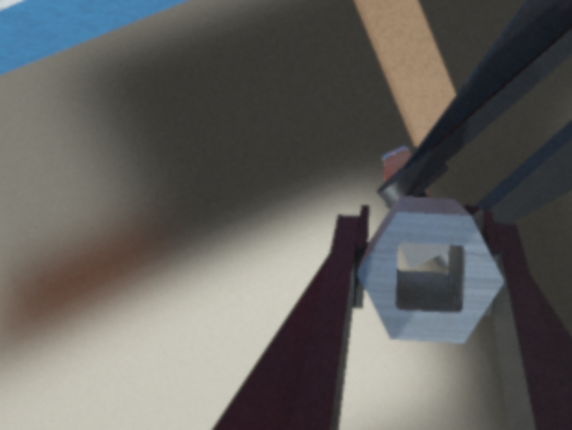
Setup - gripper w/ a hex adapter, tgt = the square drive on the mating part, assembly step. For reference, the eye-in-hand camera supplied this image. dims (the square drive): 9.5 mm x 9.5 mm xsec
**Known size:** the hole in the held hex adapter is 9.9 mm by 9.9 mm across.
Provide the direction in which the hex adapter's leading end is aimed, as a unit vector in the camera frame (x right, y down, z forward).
[-0.01, 0.00, 1.00]

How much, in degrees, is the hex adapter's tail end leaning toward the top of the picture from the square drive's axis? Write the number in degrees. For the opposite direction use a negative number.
4

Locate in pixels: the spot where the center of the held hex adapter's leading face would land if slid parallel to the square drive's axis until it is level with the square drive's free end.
(421, 238)

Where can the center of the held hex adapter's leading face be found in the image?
(423, 245)

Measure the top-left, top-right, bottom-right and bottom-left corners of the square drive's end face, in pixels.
(390, 227), (432, 207), (452, 249), (410, 268)

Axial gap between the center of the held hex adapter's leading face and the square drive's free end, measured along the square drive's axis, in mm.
Hard to tell from nearly end-on: probably 4 to 21 mm. A look from the side would help.

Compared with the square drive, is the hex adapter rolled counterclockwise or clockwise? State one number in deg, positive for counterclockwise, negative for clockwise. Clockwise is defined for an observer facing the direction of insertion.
-28

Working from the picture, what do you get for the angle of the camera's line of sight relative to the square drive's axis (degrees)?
11°

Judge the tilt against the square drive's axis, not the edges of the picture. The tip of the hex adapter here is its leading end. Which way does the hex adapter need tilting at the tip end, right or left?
Left

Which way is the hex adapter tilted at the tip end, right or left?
Right
